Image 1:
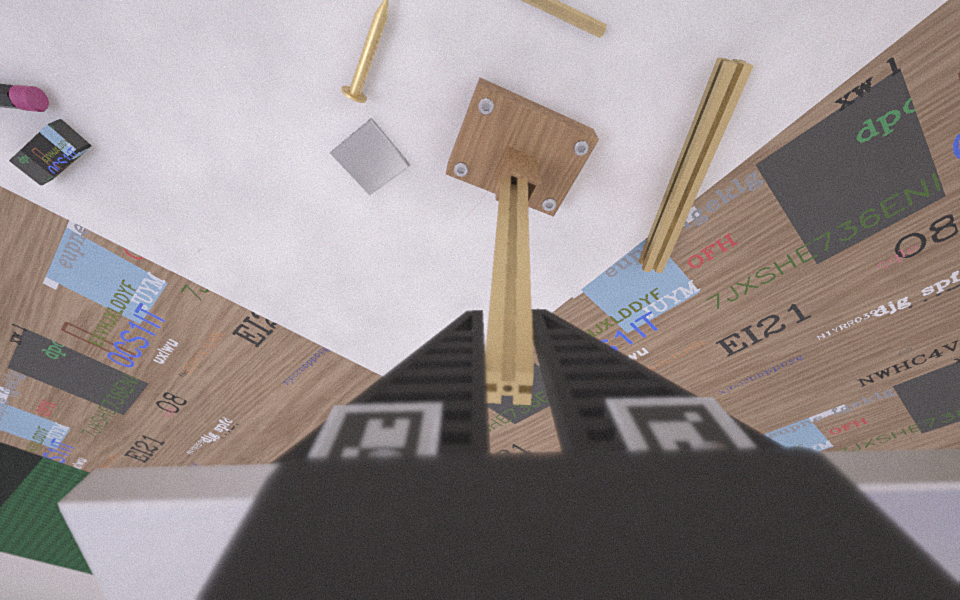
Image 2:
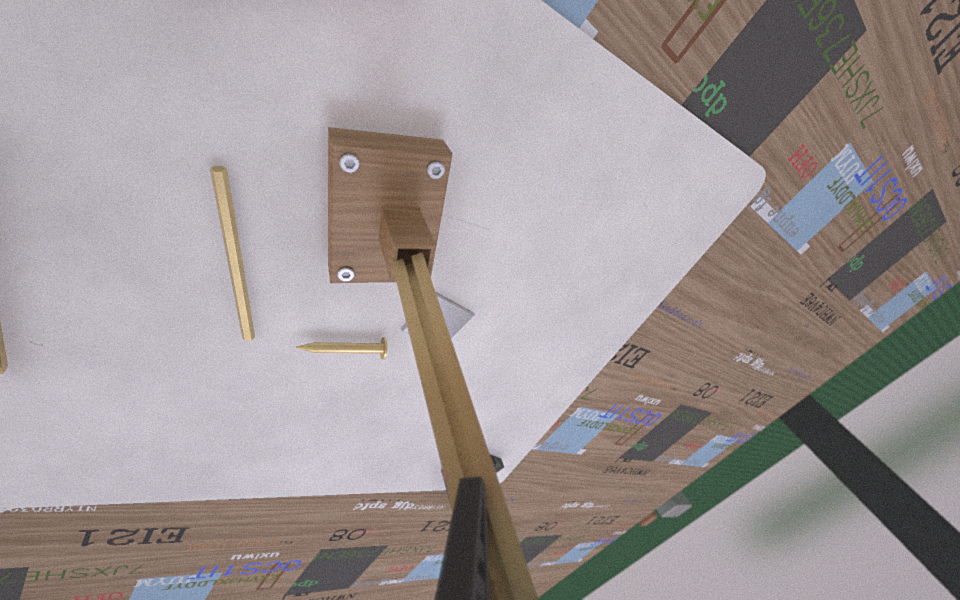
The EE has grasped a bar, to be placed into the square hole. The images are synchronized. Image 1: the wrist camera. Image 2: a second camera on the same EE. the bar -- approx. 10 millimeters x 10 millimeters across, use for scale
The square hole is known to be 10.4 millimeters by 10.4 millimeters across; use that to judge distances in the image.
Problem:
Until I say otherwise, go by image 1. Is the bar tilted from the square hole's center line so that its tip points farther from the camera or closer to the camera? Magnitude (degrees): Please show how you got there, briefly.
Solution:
Tip at (513, 190)
50 mm back along its center line: (511, 262)
If it were straight, that would be at (519, 266)
The difference has a component of 4.8 px closer to the camera
At about 2.79 px/mm, that's 4.8 / 2.79 = 1.7 mm
Its rear end leans asin(1.7 / 50) = 2° that way, so its tip points farther from the camera
Answer: 2 degrees farther

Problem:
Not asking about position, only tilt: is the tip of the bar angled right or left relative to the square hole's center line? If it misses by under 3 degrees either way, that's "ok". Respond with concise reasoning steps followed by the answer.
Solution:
Tip at (513, 190)
50 mm back along its center line: (511, 262)
If it were straight, that would be at (519, 266)
The difference has a component of 7.2 px left
At about 3.43 px/mm, that's 7.2 / 3.43 = 2.1 mm
Its rear end leans asin(2.1 / 50) = 2° that way, so its tip points right
Answer: ok

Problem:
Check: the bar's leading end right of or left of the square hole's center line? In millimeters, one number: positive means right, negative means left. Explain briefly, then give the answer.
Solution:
Tip at (513, 190), square hole at (518, 192)
Gap along the axis ≈ 0.5 mm
Pushed straight in, it lands at (513, 189)
Its miss has a component of 4.4 px left
Scale that way ≈ 2.62 px/mm
Offset = 4.4 / 2.62 = 1.7 mm
Answer: -1.7

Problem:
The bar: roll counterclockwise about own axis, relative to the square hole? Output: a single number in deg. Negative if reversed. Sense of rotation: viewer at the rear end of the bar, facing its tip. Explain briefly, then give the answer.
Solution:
Across its tip, its midline runs from (500, 189) to (526, 190)
Matched to the square hole, that would run from (501, 185) to (525, 195)
So it's rolled about 23° counterclockwise
Answer: 23

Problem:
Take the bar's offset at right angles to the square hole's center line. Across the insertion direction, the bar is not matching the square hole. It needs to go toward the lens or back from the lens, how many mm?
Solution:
Back from the lens, 1.3 mm.
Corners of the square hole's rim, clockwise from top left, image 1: (511, 175), (536, 185), (524, 208), (500, 198)
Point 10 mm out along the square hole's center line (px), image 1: (519, 204)
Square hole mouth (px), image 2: (412, 262)
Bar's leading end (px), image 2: (411, 269)
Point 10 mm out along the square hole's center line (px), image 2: (419, 281)
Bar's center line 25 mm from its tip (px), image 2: (427, 324)
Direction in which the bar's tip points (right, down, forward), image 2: [-0.29, -0.67, 0.69]
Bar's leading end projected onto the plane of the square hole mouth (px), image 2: (410, 268)
